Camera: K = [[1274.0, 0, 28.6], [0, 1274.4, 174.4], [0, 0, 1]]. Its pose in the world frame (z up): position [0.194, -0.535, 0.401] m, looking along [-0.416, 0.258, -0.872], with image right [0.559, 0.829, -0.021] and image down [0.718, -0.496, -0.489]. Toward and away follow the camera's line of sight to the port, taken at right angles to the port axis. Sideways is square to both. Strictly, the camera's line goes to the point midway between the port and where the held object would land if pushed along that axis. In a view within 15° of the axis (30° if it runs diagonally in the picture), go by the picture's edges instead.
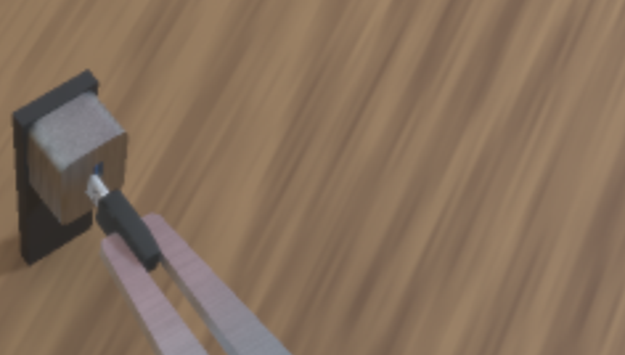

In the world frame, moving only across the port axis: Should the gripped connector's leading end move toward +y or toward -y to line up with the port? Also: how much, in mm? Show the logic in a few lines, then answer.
Move to the right ≈ 3.4 mm, along [0.00, 0.95, 0.32]
Move away from the viewer ≈ 1.3 mm, along [0.00, 0.32, -0.95]
y: 3.4 × 0.95 + 1.3 × 0.32 = 3.6 mm
Answer: 3.6 mm +y
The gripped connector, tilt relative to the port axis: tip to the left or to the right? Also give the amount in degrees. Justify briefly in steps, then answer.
Tip at [91, 183]
20 mm back along its center line: [135, 243]
If it were straight, that would be at [137, 241]
The difference has a component of 3.0 px to the left
At about 4.04 px/mm, that's 3.0 / 4.04 = 0.7 mm
Its rear end leans asin(0.7 / 20) = 2° that way, so its tip points to the right
Answer: 2° right
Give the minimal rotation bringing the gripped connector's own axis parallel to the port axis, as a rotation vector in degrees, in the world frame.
[0, -1, 2]
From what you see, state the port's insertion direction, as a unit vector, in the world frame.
[-1.00, 0.00, 0.00]
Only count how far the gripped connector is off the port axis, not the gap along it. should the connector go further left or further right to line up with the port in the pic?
further right
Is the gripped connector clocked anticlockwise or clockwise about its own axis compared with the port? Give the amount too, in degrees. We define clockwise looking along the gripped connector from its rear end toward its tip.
Can't tell exactly from this view: somewhere between 19° clockwise and 19° anticlockwise. I'd look again from closer, or from another side.
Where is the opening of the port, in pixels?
[98, 171]
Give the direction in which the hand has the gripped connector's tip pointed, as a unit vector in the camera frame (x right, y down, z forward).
[-0.53, -0.74, 0.41]
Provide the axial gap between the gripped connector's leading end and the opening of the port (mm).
1.8
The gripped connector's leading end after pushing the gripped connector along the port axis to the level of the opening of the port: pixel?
[87, 178]
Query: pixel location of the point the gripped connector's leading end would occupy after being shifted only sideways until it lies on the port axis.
[102, 176]
